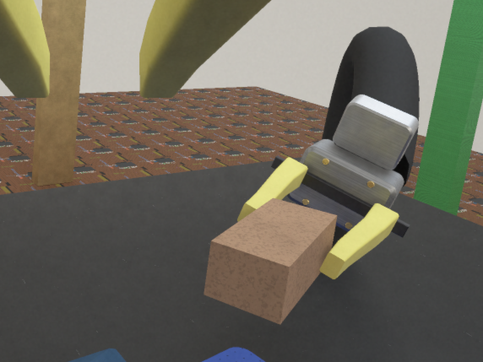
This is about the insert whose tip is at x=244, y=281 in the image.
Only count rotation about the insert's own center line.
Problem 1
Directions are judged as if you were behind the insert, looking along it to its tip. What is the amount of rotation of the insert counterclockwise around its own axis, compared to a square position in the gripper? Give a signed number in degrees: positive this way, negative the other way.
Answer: -16
